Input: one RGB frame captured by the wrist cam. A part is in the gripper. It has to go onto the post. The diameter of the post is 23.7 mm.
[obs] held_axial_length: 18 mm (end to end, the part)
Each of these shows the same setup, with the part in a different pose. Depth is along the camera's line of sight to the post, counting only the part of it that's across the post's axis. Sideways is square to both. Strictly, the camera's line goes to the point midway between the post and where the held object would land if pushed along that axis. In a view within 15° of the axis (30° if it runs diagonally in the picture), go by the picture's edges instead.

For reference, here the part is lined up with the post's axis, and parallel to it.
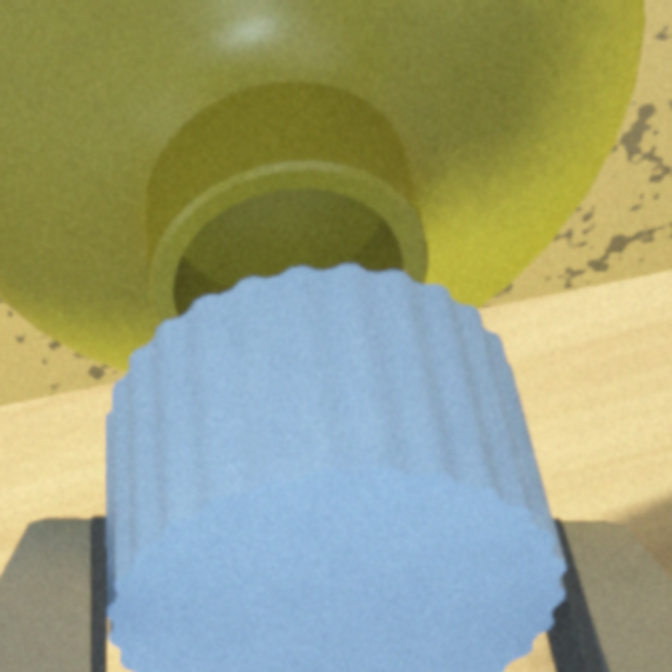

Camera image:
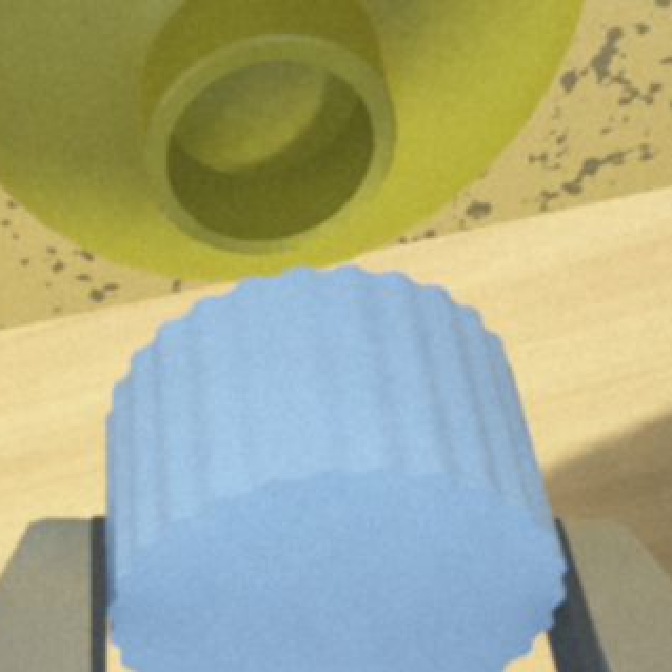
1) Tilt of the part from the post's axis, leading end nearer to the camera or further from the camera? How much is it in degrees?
0°

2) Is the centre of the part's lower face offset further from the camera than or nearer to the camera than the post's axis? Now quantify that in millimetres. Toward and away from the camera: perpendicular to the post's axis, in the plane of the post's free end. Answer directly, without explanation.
Nearer, 0.6 mm

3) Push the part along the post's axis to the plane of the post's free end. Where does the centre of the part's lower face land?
(270, 150)

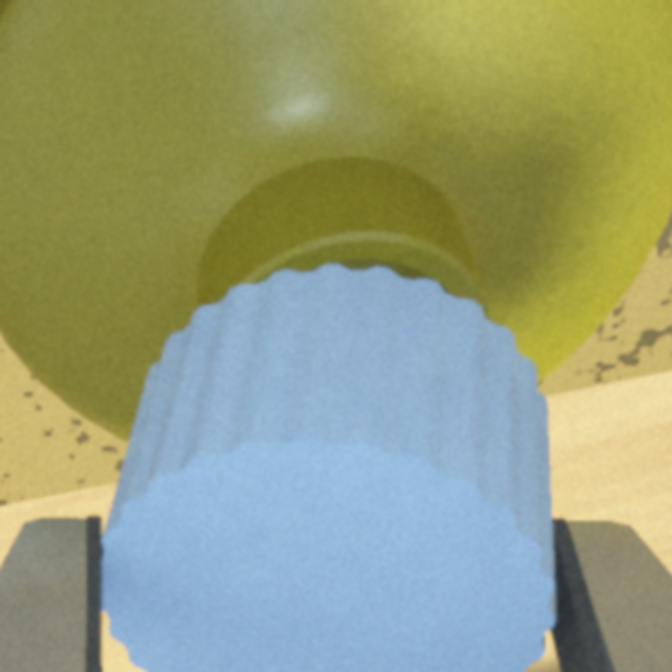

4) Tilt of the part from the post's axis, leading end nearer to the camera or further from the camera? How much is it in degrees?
Further, 4°

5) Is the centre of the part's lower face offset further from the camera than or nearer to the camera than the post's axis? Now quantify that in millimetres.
Nearer, 0.7 mm

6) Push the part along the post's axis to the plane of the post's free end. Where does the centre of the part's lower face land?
(321, 358)

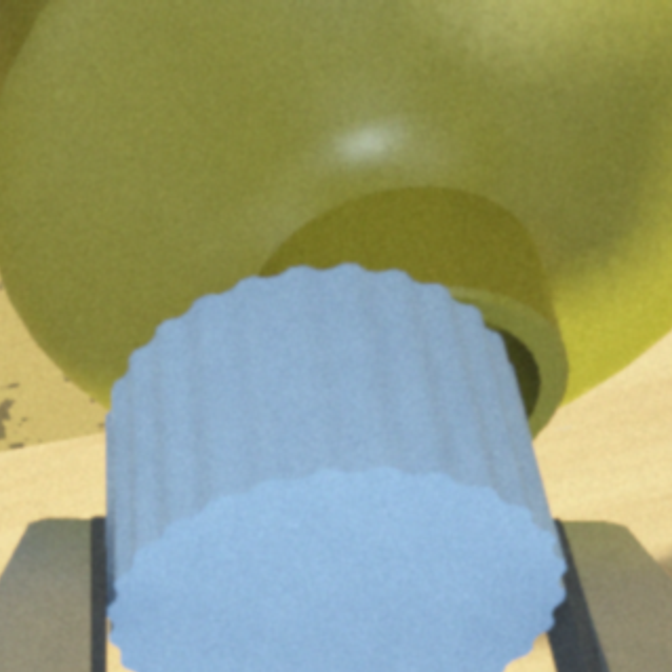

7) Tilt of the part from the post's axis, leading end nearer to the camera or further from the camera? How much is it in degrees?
Further, 2°

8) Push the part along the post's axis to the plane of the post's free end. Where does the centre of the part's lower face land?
(304, 416)

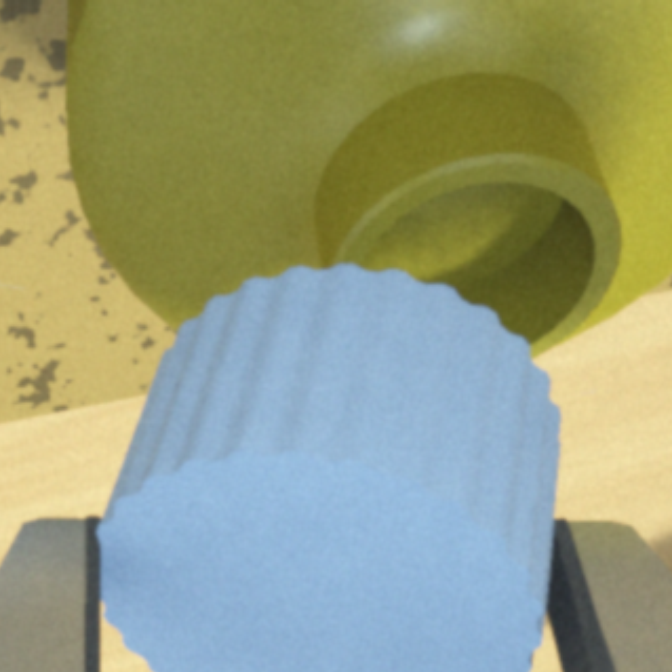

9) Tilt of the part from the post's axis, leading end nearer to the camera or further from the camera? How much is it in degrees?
Further, 7°

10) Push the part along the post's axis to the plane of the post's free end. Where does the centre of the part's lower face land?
(327, 304)

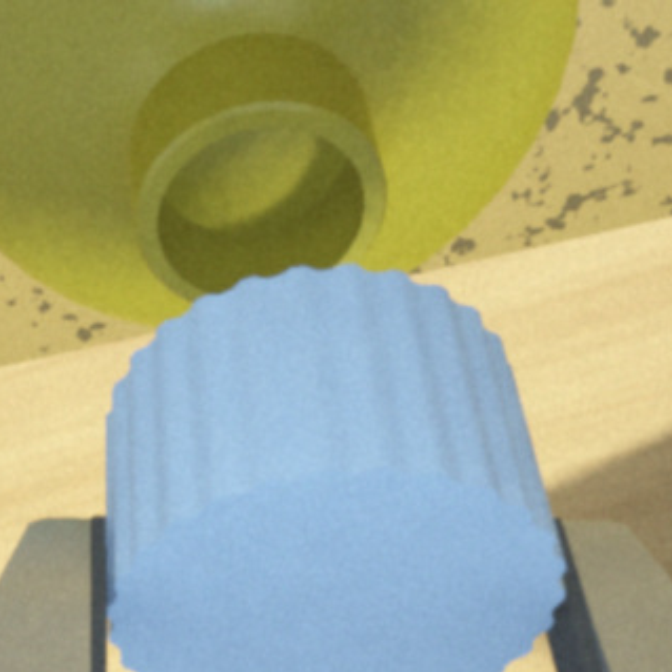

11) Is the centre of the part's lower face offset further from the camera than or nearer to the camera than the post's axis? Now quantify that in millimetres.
Nearer, 3.6 mm

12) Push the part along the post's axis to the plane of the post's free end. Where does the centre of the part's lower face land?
(267, 185)

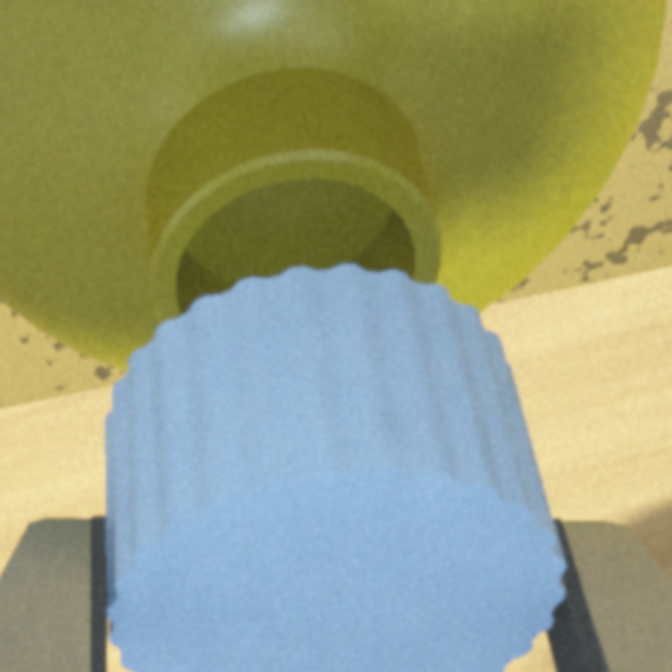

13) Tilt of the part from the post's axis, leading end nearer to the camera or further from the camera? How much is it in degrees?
0°

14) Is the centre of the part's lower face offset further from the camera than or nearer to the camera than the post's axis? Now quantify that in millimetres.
Further, 3.0 mm

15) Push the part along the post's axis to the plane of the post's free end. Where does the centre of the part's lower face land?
(289, 310)
